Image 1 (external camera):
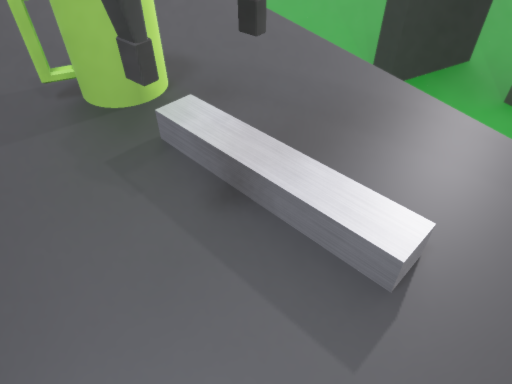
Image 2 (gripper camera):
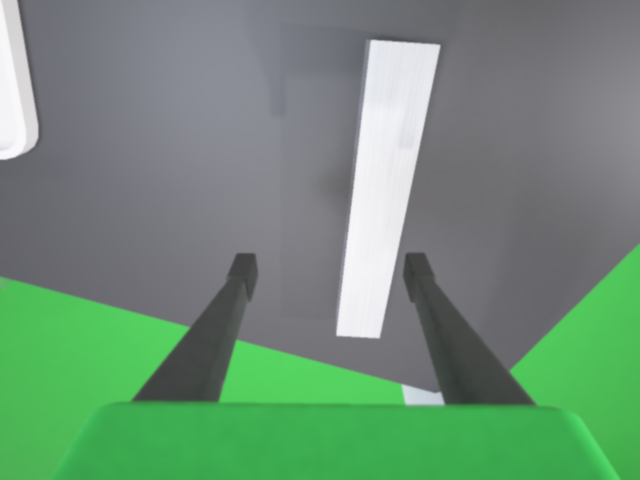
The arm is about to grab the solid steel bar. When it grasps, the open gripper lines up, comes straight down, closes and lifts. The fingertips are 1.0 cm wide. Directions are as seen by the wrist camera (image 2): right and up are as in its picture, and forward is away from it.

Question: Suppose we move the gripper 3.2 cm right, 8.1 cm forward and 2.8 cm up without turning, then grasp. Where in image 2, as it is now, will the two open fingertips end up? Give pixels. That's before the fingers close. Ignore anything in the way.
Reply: [326, 214] and [421, 213]

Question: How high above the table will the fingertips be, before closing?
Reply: 1.0 cm

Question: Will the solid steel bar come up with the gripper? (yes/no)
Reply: yes

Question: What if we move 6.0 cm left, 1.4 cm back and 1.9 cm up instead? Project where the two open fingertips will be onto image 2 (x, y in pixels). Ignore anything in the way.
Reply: [99, 220] and [258, 219]

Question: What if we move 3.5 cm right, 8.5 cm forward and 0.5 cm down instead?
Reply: [330, 263] and [424, 263]

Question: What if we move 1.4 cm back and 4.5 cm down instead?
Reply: [250, 383] and [412, 384]

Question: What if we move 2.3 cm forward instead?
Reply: [265, 261] and [392, 261]

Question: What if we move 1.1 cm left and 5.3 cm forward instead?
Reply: [254, 258] and [361, 258]

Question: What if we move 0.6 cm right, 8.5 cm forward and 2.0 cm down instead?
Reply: [289, 285] and [382, 285]

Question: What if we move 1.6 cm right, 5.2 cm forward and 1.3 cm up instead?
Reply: [301, 237] and [409, 236]

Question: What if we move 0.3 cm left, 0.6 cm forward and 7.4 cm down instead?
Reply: [254, 427] and [394, 429]
